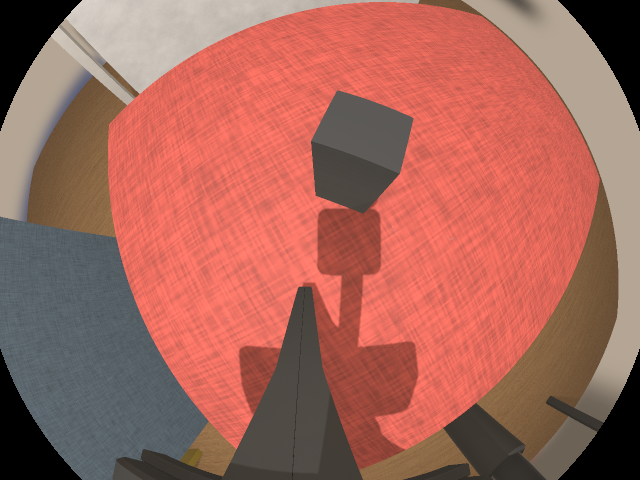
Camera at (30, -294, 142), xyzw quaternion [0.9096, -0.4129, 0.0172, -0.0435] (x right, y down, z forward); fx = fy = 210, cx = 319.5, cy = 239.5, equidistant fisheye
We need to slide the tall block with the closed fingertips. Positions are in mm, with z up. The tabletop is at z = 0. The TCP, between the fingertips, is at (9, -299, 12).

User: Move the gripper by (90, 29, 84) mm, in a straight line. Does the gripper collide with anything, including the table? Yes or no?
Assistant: Yes
